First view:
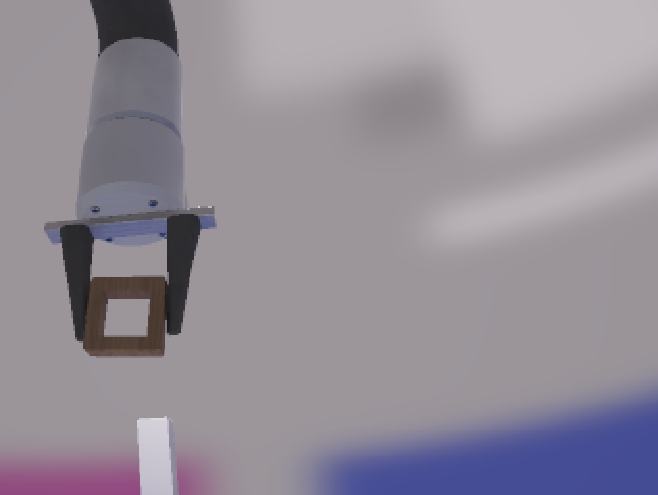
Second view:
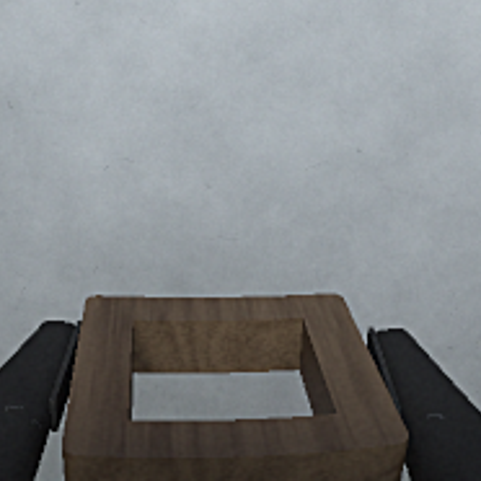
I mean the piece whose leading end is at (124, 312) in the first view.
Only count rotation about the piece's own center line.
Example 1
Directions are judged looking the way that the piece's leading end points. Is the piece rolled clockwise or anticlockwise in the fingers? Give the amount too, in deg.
anticlockwise, 5 deg
